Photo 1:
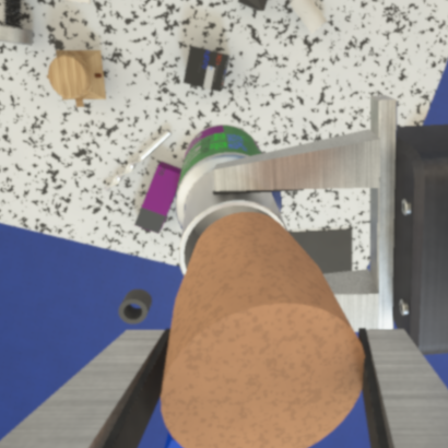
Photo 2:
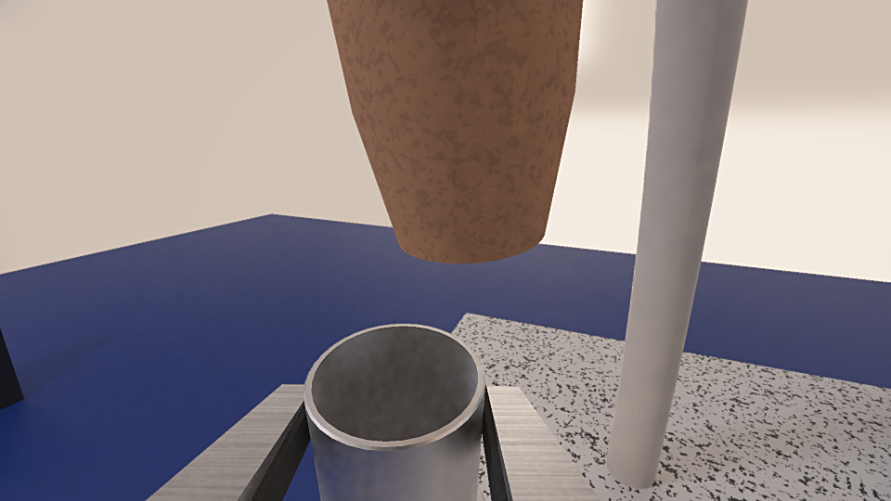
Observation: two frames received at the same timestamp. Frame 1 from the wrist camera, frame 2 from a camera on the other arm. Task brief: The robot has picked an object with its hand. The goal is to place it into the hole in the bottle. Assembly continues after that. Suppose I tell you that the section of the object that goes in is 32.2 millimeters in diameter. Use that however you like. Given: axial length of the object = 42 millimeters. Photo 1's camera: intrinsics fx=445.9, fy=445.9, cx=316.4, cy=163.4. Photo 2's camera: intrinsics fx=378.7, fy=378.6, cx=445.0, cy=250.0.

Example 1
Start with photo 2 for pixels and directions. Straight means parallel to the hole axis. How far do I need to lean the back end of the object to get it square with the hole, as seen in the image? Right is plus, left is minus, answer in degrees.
6.2°
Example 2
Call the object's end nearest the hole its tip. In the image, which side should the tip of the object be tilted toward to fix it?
Left
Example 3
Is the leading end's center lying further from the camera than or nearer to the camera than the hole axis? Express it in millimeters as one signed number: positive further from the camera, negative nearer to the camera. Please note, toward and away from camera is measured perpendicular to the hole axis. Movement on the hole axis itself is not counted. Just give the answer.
-1
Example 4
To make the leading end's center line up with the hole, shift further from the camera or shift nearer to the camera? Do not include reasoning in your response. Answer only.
Further
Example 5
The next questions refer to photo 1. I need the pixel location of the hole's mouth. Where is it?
(236, 253)
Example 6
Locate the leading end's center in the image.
(244, 256)
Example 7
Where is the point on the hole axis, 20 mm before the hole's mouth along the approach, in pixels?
(241, 284)
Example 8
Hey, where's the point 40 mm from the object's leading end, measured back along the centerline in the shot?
(267, 380)
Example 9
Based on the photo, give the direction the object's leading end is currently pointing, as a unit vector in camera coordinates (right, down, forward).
[-0.25, -0.34, 0.91]
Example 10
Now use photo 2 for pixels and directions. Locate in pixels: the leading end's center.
(470, 231)
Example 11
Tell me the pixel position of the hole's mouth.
(396, 372)
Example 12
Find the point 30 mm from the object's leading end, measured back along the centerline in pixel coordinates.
(456, 31)
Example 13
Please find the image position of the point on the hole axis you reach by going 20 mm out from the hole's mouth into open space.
(393, 285)
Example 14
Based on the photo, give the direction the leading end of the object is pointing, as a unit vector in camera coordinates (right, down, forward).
[0.09, 0.91, 0.40]
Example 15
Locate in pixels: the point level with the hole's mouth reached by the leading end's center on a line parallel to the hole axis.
(464, 376)
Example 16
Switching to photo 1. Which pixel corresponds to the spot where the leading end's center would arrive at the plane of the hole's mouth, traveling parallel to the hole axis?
(236, 213)
